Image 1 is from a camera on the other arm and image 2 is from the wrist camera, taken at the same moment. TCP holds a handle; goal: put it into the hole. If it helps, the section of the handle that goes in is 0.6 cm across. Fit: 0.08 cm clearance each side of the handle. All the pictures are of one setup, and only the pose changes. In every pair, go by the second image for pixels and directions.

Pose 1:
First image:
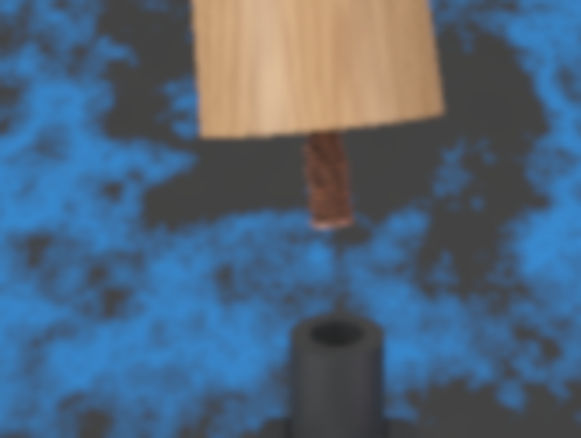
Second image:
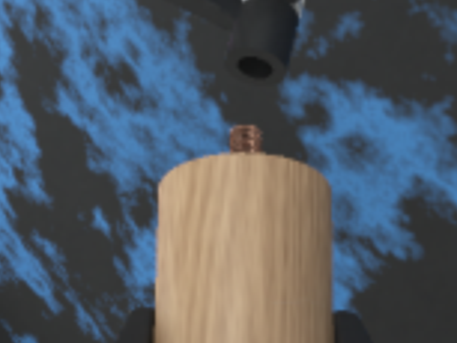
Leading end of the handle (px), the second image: (245, 131)
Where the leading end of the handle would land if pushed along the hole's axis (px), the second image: (261, 69)
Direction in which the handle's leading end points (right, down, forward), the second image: [0.03, -0.82, 0.57]

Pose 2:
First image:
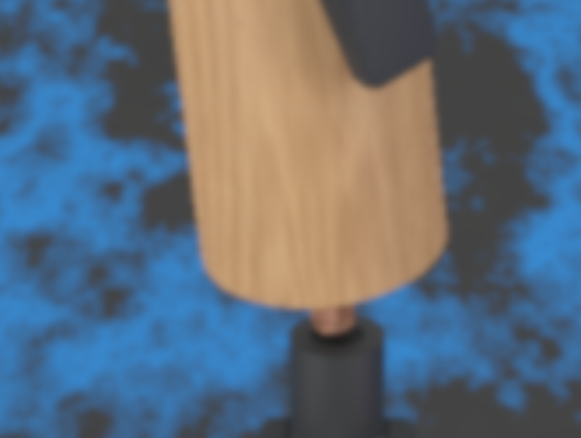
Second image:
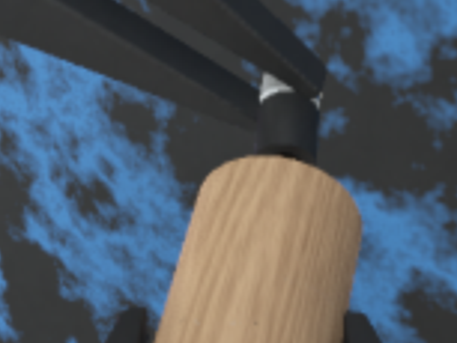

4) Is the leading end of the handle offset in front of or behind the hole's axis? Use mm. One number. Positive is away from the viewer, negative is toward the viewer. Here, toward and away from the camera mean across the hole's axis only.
+0.1
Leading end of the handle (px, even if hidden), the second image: (289, 170)
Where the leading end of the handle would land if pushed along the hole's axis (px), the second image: (290, 164)
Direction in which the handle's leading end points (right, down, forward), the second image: [0.24, -0.58, 0.78]

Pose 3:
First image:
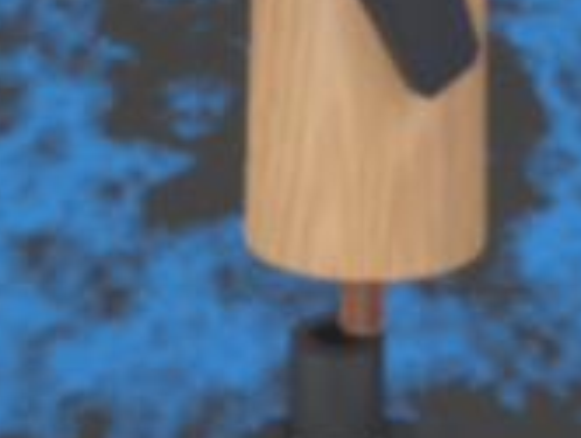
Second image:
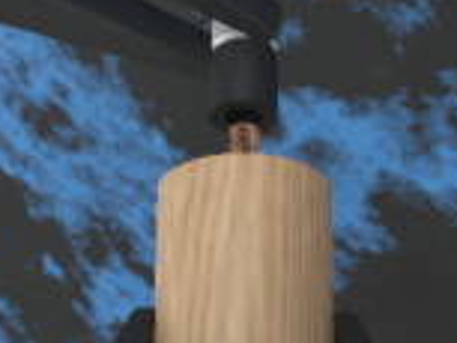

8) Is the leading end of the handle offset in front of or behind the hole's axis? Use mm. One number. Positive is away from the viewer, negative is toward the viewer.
+4.0
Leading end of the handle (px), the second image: (244, 130)
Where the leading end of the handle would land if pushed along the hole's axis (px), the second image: (244, 129)
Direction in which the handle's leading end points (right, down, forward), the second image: [0.02, -0.83, 0.56]

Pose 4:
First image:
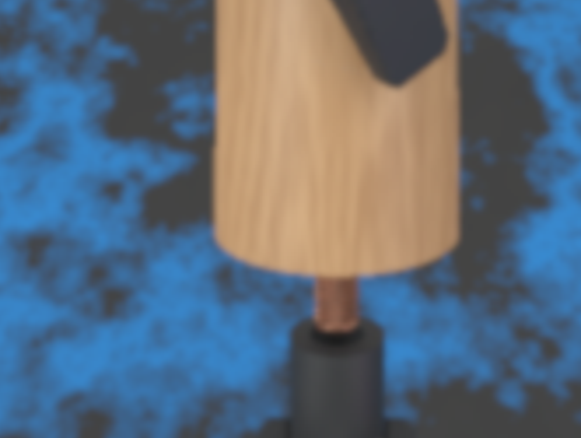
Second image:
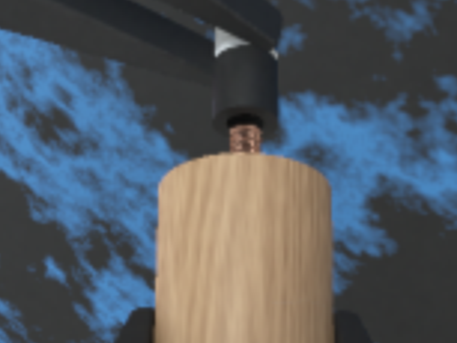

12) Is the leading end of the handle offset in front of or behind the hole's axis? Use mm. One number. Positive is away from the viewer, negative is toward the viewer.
0.0
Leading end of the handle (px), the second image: (245, 131)
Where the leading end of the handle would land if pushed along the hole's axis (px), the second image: (245, 123)
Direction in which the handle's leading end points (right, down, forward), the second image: [0.03, -0.82, 0.57]

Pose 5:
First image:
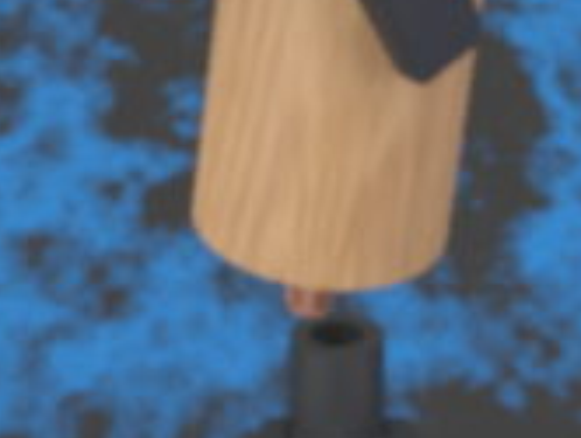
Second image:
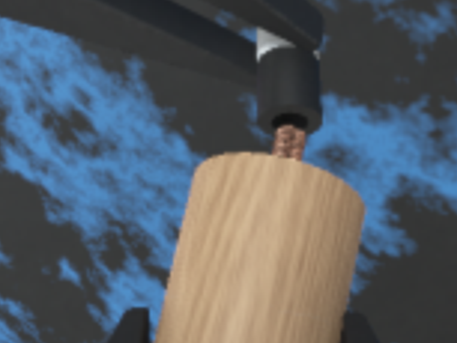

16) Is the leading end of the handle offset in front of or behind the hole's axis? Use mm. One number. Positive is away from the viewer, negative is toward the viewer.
-4.2
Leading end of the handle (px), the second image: (291, 134)
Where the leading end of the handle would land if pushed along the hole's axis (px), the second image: (291, 111)
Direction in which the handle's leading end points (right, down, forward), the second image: [0.24, -0.81, 0.53]

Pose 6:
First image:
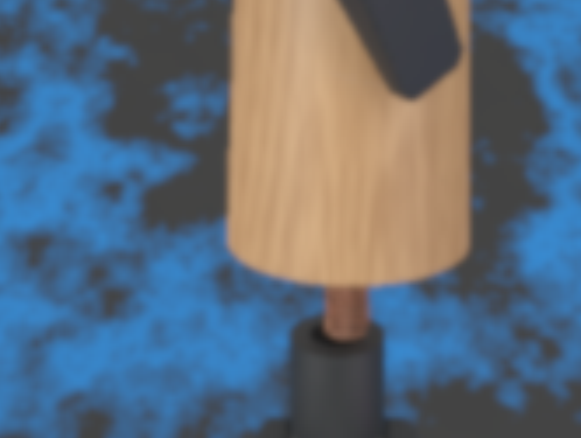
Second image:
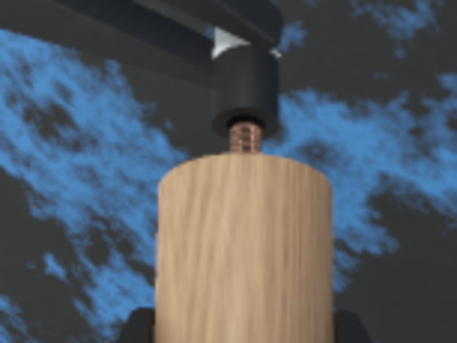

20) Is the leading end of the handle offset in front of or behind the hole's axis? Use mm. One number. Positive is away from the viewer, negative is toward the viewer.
+1.6
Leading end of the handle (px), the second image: (246, 130)
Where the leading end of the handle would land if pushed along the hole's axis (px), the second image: (246, 129)
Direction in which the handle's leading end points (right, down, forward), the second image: [0.03, -0.83, 0.56]
